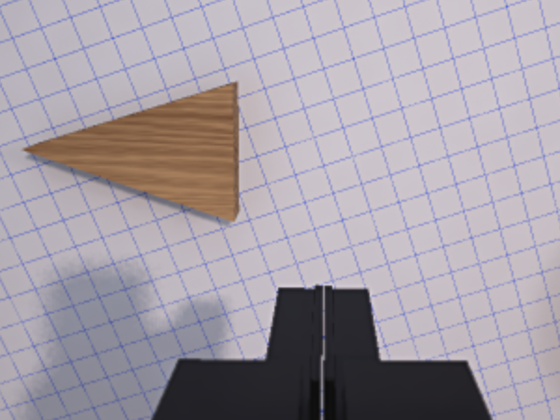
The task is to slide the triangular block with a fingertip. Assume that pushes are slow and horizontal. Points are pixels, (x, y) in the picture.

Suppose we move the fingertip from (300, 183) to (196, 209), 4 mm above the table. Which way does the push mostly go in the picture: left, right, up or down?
left

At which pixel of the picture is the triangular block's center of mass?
(167, 149)

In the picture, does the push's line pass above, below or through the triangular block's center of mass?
Below it

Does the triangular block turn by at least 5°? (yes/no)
yes
